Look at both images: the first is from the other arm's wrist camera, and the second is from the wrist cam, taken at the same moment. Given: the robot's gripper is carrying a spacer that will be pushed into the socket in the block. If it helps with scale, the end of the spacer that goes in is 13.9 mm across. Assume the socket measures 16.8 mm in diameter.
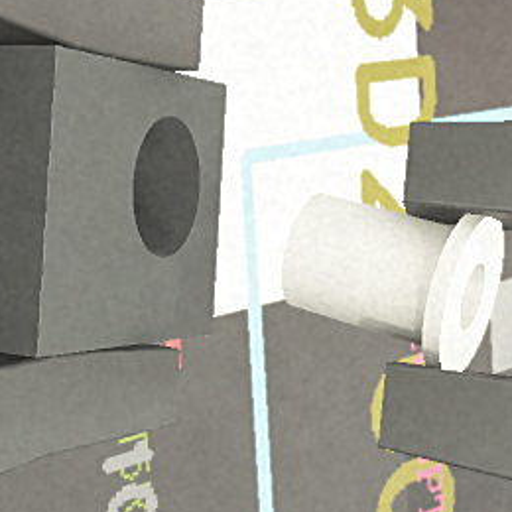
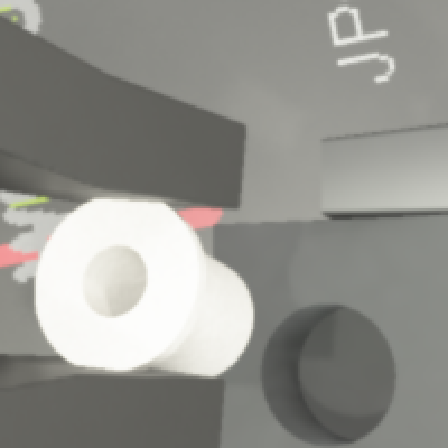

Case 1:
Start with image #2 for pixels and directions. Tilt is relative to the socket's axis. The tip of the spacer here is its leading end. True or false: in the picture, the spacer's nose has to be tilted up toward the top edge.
True
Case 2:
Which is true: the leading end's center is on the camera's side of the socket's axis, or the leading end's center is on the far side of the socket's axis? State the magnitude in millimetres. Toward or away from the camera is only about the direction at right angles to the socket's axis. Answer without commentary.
Far side, 10.3 mm
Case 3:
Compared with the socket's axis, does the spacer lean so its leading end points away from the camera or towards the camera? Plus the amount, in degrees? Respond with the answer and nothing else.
Away, 1 degree
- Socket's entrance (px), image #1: (167, 186)
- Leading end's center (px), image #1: (308, 249)
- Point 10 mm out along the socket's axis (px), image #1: (245, 191)
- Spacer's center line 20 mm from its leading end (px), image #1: (471, 295)
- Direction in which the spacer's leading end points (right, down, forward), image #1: [-0.82, -0.22, 0.54]
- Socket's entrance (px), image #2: (327, 374)
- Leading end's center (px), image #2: (195, 319)
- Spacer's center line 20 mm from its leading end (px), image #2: (115, 281)
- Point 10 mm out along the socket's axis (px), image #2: (295, 376)
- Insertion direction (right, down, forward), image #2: [0.48, 0.09, 0.87]
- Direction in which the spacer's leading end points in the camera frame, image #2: [0.46, 0.27, 0.85]
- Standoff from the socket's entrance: 13.9 mm
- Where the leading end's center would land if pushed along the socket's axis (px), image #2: (244, 321)
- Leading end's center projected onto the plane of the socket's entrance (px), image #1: (203, 240)
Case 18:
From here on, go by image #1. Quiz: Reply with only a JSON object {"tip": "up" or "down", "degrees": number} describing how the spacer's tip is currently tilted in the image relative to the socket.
{"tip": "up", "degrees": 11}
